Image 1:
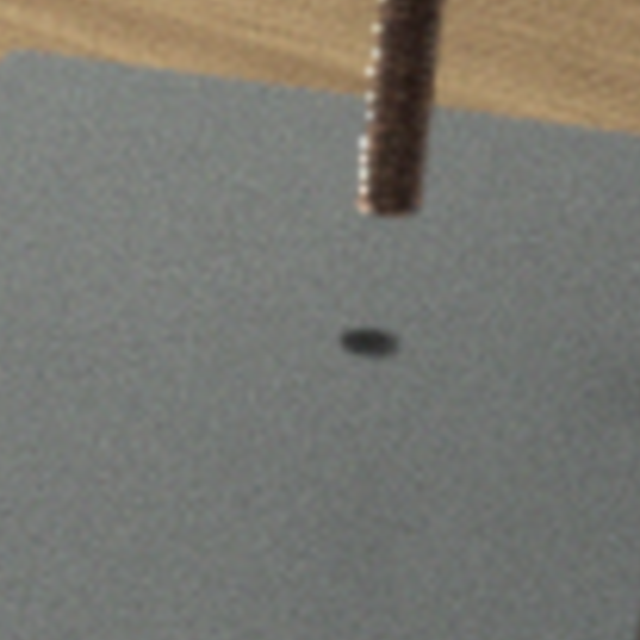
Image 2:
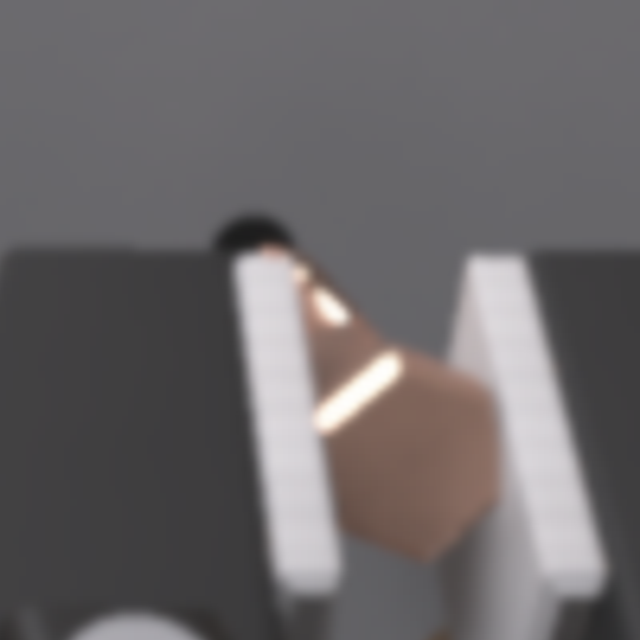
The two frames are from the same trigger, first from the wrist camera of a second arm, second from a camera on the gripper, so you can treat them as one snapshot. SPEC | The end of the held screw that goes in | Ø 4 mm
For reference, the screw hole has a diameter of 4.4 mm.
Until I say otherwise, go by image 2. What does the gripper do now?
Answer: It's lined up and straight, so push it straight in.
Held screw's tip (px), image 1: [389, 207]
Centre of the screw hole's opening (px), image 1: [372, 342]
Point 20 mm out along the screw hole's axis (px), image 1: [411, 18]
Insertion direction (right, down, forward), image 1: [-0.04, 0.81, 0.58]
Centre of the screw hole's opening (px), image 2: [253, 257]
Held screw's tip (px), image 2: [282, 290]
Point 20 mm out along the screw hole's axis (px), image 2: [321, 346]
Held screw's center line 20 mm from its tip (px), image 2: [358, 391]
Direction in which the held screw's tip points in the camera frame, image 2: [-0.01, -0.06, 1.00]
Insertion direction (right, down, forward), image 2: [-0.01, -0.06, 1.00]
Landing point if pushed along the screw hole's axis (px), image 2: [256, 255]
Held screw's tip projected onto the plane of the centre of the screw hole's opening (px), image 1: [372, 341]
